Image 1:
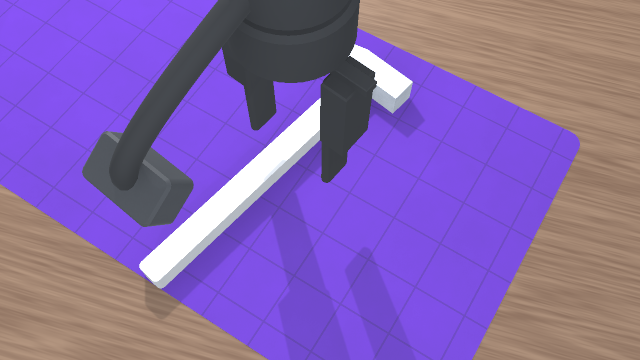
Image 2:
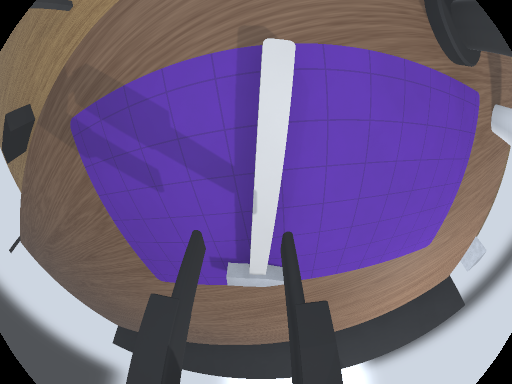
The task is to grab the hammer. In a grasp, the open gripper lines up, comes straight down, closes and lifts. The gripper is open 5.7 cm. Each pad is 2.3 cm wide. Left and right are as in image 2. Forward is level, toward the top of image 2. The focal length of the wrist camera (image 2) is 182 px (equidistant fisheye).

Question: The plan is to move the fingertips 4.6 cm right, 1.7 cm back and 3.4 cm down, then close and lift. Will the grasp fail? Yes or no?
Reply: Yes
